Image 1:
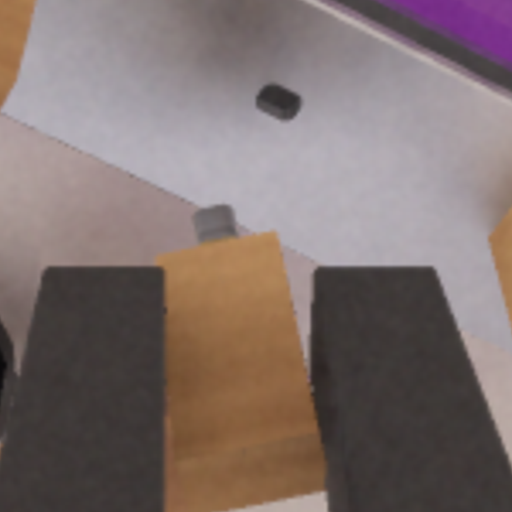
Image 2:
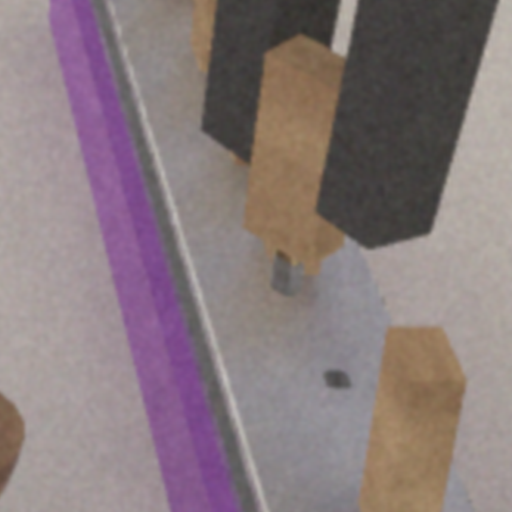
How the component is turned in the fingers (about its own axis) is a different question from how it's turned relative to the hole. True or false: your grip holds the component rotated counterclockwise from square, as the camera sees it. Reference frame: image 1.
True

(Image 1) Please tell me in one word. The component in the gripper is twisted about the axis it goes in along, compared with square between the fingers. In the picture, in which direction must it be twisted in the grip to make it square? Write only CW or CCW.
CW

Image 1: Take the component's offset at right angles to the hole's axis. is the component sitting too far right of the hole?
no

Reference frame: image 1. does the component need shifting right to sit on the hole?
yes

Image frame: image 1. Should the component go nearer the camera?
Yes

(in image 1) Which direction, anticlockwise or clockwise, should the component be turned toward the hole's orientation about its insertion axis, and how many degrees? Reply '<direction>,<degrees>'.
clockwise,41

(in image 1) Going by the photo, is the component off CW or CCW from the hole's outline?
It's off 41° CCW.

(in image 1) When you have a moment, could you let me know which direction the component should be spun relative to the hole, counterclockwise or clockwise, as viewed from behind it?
Clockwise

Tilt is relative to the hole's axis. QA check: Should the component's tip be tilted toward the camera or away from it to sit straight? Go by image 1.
The tip should be tilted 4° away from the camera.

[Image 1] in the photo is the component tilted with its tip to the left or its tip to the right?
left

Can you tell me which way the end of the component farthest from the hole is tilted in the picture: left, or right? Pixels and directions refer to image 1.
Right

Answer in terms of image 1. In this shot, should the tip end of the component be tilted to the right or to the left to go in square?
It should be tilted to the right.
